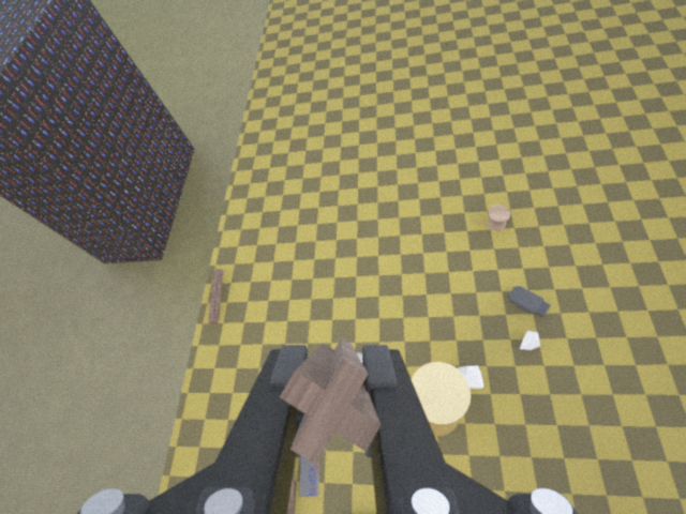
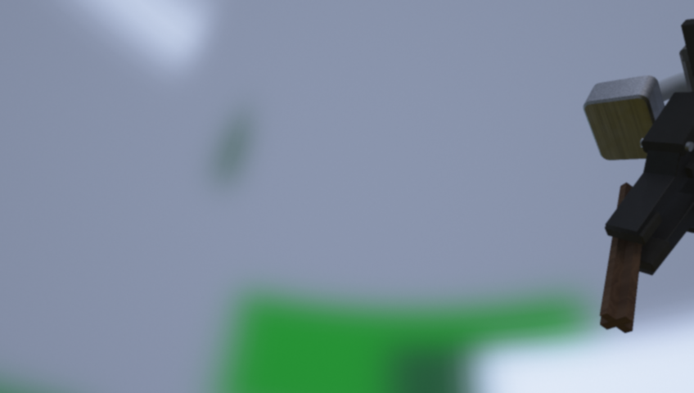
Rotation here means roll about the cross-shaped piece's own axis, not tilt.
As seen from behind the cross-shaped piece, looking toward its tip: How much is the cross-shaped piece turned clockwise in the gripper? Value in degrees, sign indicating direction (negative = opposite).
31
